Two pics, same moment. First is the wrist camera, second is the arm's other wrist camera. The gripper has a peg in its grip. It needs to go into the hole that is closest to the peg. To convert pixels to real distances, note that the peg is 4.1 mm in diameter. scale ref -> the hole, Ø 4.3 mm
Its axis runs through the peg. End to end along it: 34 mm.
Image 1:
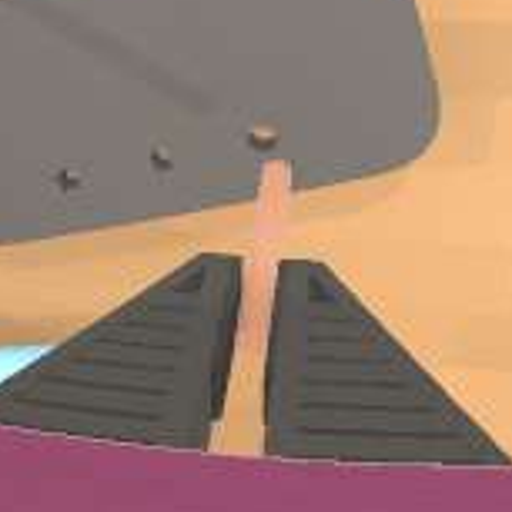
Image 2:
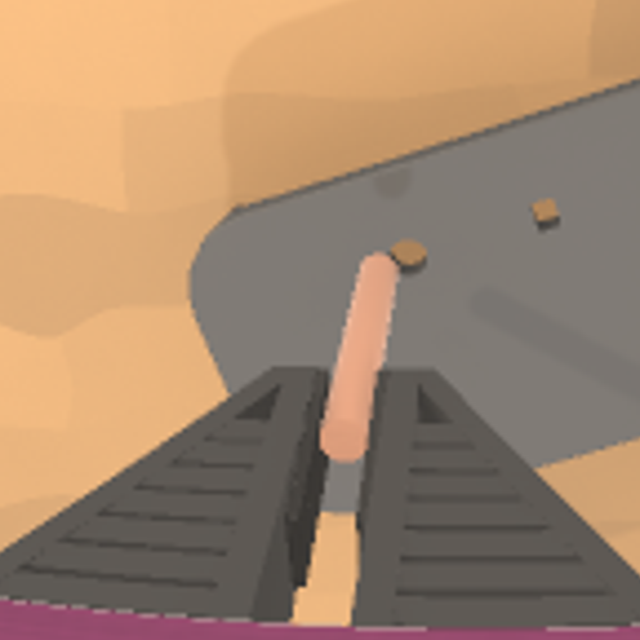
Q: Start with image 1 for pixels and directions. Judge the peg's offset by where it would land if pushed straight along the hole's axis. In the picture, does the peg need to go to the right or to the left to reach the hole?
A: It needs to go to the left.

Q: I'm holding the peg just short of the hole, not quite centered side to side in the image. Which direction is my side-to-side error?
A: Rightward.

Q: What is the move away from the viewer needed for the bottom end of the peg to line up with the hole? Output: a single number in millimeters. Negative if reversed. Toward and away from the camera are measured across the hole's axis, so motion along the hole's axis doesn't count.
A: -0.8
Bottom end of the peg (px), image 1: (277, 172)
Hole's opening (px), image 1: (262, 139)
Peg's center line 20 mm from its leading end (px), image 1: (264, 261)
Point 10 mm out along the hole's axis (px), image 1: (255, 178)
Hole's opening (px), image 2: (408, 258)
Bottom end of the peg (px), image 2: (378, 271)
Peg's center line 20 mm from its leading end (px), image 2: (360, 359)
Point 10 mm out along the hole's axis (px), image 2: (403, 293)
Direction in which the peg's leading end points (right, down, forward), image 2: [0.08, -0.24, 0.97]
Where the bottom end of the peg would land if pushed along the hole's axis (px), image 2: (383, 249)
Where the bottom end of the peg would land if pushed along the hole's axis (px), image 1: (280, 147)
